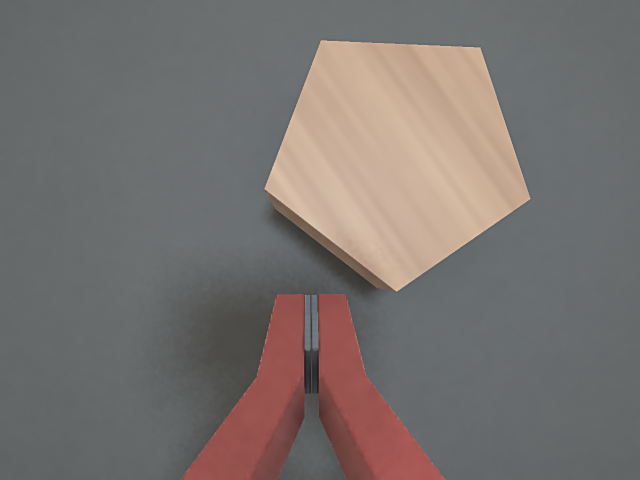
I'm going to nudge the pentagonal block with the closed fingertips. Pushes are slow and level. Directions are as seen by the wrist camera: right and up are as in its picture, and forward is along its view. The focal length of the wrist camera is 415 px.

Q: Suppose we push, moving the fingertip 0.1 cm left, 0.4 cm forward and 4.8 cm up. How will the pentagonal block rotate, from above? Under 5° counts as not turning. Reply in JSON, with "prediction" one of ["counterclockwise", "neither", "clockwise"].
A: {"prediction": "clockwise"}

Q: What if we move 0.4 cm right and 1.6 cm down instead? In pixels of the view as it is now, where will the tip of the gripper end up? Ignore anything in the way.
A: [327, 375]

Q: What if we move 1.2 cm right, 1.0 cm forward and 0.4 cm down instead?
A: [351, 322]

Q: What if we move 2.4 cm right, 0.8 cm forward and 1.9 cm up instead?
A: [393, 246]

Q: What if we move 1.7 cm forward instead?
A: [312, 305]
